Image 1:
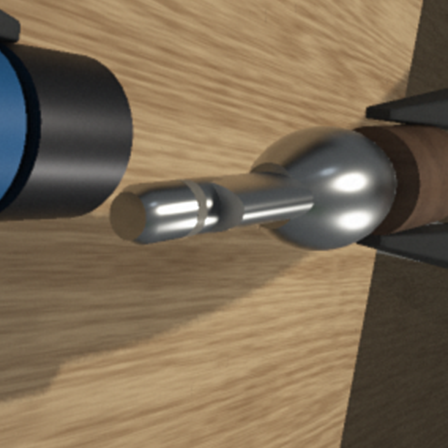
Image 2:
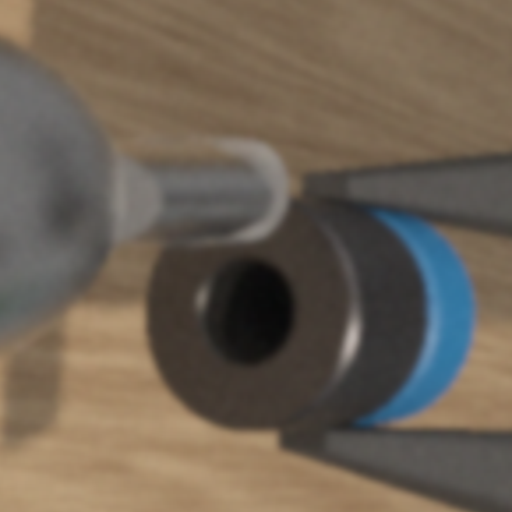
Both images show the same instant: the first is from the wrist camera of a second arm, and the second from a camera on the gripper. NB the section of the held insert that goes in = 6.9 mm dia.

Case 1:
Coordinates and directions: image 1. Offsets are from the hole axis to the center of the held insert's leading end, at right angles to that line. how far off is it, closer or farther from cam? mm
closer, 2 mm
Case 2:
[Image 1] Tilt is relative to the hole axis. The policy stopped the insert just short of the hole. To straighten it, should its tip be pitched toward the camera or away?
Its tip should be pitched toward the camera.
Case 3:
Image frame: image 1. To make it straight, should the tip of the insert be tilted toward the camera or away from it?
The tip should be tilted 4° toward the camera.
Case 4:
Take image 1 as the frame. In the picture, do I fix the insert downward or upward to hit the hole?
Fix it upward in the picture.
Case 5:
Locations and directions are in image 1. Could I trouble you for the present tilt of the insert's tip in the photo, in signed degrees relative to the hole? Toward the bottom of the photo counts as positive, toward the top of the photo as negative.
+4°
